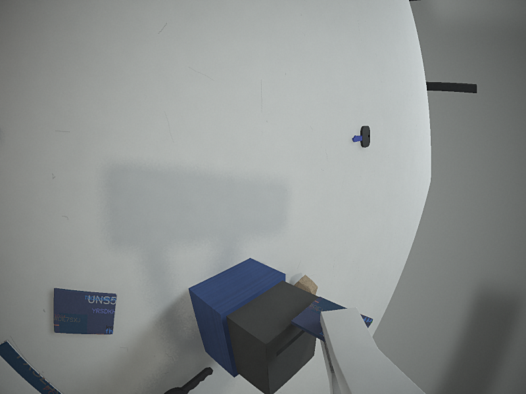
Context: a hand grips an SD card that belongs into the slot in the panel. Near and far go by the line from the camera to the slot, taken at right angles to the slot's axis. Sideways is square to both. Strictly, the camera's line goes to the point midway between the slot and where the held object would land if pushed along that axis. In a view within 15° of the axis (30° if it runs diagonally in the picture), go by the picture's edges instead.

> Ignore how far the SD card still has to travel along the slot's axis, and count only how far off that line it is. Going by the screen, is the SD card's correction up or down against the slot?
The correction is down on the screen.
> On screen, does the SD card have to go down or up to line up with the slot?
Down
